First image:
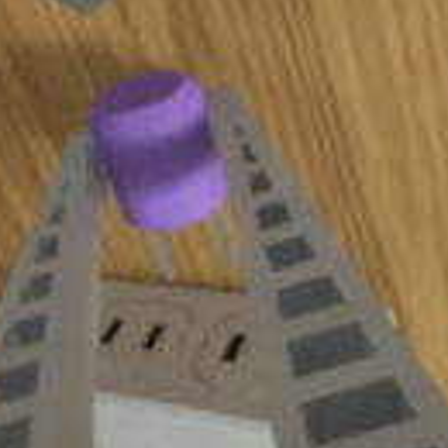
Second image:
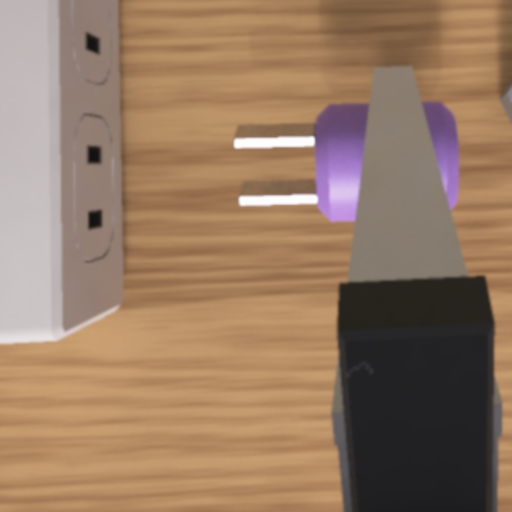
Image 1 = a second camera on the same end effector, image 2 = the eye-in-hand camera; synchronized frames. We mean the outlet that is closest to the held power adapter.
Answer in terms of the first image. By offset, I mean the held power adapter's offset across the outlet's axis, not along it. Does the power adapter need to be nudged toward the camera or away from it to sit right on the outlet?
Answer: Away from it
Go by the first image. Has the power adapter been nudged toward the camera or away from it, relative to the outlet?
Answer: Toward it
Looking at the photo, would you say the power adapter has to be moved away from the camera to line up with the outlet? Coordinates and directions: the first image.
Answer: Yes
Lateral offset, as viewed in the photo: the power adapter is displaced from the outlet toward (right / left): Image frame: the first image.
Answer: Left
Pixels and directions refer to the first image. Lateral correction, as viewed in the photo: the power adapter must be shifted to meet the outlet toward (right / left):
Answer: Right
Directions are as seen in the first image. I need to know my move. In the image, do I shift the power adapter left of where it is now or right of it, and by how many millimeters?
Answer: Right of it, 4.9 mm
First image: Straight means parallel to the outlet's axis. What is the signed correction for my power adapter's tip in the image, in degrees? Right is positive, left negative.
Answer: 2°
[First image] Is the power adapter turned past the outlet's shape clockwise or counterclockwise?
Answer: counterclockwise
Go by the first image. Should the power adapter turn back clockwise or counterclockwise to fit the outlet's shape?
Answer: clockwise
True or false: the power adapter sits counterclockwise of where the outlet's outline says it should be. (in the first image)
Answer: True.
